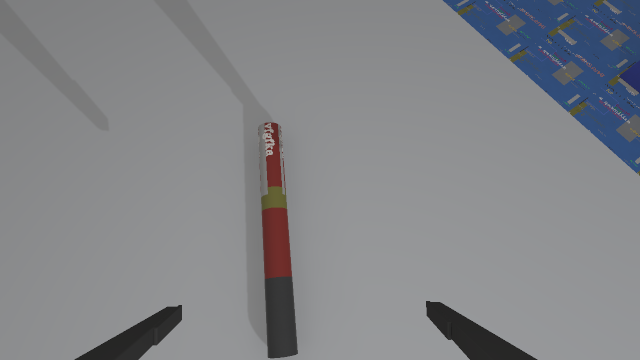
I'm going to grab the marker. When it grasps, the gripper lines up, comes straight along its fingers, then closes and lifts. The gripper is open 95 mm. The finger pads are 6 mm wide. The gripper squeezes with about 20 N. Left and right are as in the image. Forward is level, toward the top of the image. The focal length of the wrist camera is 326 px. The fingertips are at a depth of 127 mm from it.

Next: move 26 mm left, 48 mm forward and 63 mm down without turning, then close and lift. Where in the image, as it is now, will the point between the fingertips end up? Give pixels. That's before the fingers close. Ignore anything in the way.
(267, 225)

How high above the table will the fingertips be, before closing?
6 mm

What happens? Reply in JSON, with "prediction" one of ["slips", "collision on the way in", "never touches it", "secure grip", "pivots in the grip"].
{"prediction": "secure grip"}

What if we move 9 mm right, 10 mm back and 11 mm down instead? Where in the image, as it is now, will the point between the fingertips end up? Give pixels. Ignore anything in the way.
(327, 335)

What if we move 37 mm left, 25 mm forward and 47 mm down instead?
(239, 260)
